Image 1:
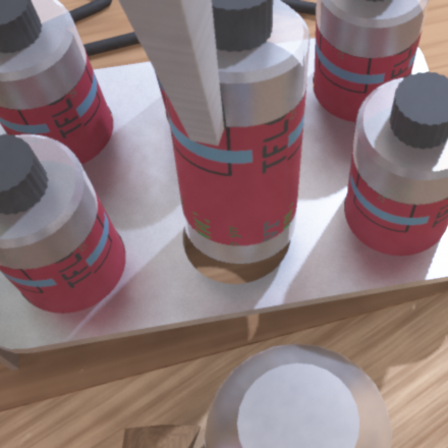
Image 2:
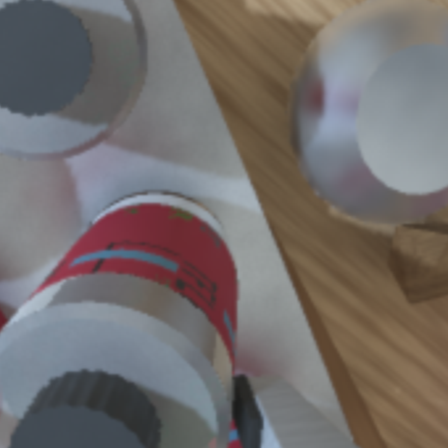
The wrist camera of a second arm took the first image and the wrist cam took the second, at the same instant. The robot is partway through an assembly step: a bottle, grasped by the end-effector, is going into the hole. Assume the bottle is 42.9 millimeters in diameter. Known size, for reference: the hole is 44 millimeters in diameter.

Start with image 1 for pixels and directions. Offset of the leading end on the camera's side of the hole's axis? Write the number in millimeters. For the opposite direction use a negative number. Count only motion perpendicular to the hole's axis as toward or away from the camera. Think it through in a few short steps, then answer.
Image 1: leading end at (240, 222), hole at (236, 234)
Image 2: leading end at (157, 270), hole at (154, 266)
Let g be the gap along the axis, d the offset away from image 1's camera, and s the offset to the right in image 1
s ≈ 2.2 mm
In image 1 it looks 4.4 mm out along the axis: 0.5 g + 0.87 d - 0.01 s = 4.4
In image 2 it looks 0.4 mm across the axis (right is positive): -0.98 d - 0.2 s = 0.4
Solving: g = 10.3 mm, d = -0.9 mm
So: 0.9
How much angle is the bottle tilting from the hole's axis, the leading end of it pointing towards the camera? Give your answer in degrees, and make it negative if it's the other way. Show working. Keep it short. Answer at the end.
If it were straight, the bottle would be seen about 31° from end-on
It's seen about 41° from end-on
Its back end leans 41 - 31 = 10° farther from the camera, so its leading end points closer to the camera
So: 10
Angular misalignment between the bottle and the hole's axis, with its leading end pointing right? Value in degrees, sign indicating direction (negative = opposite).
-5
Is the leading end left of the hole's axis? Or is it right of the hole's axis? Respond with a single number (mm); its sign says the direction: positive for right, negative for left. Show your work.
Leading end at (240, 222), hole at (236, 234)
Gap along the axis ≈ 10.4 mm
Pushed straight in, it lands at (242, 235)
Its miss has a component of 5.5 px right
Scale that way ≈ 2.48 px/mm
Offset = 5.5 / 2.48 = 2.2 mm
So: 2.2
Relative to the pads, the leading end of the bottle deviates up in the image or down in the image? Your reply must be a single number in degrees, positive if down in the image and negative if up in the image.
11
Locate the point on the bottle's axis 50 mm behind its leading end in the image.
(237, 120)
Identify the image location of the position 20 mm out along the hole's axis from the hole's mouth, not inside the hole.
(232, 208)
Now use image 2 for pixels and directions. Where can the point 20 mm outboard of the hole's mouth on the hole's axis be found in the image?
(159, 291)
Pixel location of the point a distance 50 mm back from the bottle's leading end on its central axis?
(127, 347)
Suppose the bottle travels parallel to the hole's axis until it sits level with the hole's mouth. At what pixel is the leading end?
(154, 258)
